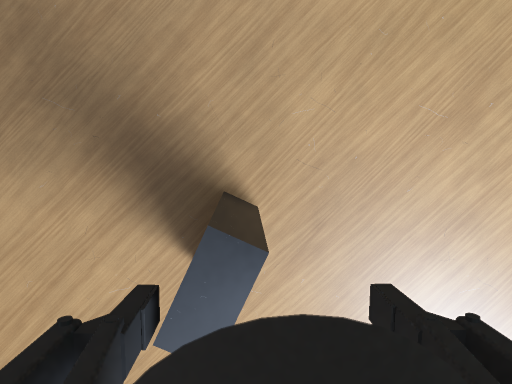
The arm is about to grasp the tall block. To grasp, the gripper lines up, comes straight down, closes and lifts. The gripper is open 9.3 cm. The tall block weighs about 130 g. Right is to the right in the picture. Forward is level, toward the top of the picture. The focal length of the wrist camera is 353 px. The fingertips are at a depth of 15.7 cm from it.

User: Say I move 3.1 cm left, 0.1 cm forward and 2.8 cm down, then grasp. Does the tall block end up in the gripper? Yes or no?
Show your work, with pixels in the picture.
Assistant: Open fingertips: [112, 277] and [292, 276]
Their height above the table: 6.2 cm
Way in: clear.
The fingers overlap it by 4.6 cm from their tips.
Width at the pads: 3.5 cm
Once gripped, the pads press on it head-on.
Weight: about 130 g
Center of mass: [219, 256], 0.9 cm horizontally from the middle of where it's gripped
The pads can hold that.
Answer: Yes

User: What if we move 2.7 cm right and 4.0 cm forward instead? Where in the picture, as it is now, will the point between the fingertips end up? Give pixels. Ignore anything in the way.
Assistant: [327, 212]

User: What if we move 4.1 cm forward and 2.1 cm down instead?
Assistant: [263, 203]

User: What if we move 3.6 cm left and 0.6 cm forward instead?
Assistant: [183, 289]

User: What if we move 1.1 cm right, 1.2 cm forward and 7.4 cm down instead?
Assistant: [274, 234]

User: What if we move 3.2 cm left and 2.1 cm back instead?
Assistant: [194, 348]

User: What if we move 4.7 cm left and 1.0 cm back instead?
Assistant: [159, 324]

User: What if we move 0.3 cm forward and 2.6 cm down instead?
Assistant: [262, 275]
